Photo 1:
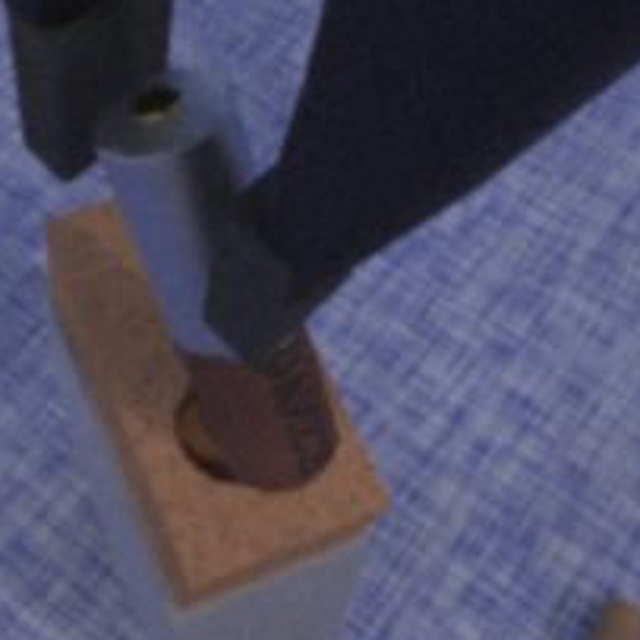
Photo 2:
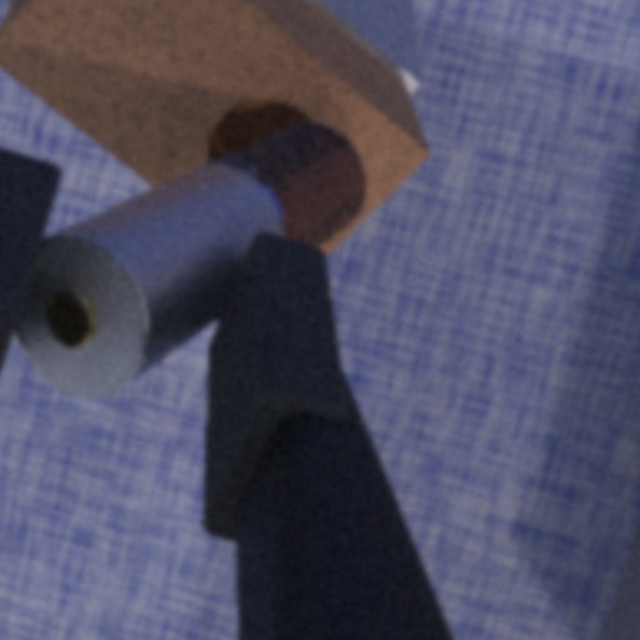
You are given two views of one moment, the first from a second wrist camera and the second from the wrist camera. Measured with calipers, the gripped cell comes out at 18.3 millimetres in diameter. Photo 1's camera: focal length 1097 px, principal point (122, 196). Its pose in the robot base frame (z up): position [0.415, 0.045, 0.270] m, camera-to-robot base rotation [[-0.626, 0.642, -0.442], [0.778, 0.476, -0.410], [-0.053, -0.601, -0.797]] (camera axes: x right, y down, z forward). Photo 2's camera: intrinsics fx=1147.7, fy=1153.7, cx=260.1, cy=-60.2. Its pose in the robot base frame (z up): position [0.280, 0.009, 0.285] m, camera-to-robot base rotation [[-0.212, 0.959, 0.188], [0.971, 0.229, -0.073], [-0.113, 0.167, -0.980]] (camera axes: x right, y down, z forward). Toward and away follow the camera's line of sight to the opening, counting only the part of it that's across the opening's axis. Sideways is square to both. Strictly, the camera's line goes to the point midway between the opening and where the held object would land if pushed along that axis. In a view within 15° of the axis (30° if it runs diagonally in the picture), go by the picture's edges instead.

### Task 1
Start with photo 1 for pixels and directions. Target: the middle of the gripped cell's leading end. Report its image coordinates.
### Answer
(280, 443)

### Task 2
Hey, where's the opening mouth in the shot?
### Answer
(235, 423)

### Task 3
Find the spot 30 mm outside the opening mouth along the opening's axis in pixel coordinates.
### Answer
(257, 362)

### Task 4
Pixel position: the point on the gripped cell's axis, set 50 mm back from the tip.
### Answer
(193, 202)

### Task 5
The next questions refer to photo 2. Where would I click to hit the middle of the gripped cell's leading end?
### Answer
(314, 178)

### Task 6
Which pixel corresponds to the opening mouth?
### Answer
(264, 153)

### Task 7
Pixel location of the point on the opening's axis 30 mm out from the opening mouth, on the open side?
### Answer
(270, 254)

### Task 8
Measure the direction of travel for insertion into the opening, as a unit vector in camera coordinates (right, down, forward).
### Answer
[-0.02, -0.29, 0.96]

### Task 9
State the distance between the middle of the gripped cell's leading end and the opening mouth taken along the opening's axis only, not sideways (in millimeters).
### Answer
5.6 mm

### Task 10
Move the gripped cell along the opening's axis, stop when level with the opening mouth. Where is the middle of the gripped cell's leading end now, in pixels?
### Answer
(311, 161)

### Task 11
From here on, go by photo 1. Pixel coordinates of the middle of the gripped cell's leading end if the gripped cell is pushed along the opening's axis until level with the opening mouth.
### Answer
(275, 452)

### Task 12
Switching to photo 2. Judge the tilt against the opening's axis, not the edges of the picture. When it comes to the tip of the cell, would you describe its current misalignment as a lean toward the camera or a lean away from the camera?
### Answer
Away

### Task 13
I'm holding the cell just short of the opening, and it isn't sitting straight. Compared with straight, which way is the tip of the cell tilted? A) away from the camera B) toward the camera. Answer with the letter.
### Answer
A

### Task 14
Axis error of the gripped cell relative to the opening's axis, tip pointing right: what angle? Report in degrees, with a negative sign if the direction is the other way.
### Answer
+26

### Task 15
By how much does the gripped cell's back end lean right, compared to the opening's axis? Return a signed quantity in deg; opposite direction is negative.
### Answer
-26

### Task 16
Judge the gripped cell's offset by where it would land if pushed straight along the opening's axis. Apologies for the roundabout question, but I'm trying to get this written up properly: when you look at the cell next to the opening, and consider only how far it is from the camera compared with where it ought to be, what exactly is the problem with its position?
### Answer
It's too far from the camera

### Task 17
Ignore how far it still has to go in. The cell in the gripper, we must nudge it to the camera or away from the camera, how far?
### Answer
To the camera, 2.2 mm.

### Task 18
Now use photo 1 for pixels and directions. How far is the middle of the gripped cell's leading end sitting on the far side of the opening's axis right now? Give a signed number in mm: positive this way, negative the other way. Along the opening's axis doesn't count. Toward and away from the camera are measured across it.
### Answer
-1.4
